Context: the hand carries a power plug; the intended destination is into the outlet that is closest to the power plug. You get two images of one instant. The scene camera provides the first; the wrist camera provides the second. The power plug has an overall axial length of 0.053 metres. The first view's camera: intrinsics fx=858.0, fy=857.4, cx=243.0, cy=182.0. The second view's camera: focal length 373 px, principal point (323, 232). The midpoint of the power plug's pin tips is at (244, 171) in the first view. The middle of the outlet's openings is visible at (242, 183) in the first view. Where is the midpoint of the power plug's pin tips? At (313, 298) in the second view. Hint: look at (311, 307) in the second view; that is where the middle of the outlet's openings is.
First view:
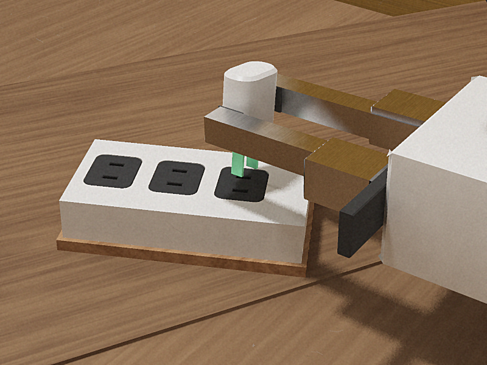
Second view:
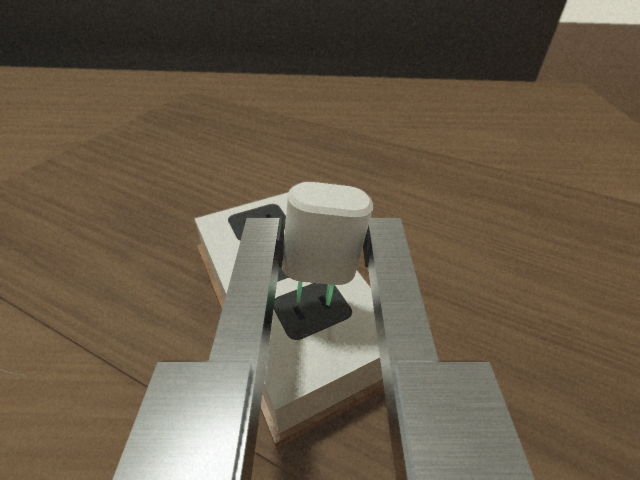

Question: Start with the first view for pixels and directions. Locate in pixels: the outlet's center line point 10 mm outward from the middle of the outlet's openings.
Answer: (242, 166)

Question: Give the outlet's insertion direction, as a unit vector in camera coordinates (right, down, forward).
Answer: [-0.03, 0.84, 0.53]

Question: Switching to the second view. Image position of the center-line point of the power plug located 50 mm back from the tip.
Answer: (330, 202)

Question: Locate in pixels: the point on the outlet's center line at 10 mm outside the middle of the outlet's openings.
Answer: (312, 293)

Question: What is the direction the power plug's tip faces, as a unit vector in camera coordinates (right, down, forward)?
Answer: [-0.14, 0.77, 0.62]

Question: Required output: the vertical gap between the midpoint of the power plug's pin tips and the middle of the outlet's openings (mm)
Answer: 7 mm

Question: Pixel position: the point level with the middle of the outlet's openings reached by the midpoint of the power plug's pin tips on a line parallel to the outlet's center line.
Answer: (312, 309)

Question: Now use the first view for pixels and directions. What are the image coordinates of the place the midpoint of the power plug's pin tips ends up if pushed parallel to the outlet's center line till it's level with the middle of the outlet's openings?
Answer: (244, 184)

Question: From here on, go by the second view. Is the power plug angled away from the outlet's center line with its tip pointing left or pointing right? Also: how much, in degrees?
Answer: Left, 7°

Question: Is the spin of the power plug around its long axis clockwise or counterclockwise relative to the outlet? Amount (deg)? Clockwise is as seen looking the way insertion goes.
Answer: Clockwise, 28°

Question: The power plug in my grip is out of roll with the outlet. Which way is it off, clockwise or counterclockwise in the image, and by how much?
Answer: Clockwise, by 28°.

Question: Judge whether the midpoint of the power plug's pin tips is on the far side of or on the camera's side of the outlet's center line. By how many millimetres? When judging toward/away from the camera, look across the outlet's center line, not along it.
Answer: Camera's side, 1 mm

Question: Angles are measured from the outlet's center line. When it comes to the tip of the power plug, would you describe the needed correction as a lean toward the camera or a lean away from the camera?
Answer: Away

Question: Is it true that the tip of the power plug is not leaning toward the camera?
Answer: No

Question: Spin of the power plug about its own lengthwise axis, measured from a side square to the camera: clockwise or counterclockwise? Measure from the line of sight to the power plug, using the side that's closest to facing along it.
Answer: Counterclockwise

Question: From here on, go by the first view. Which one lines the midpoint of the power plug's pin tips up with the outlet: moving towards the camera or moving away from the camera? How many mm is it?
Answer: 0 mm
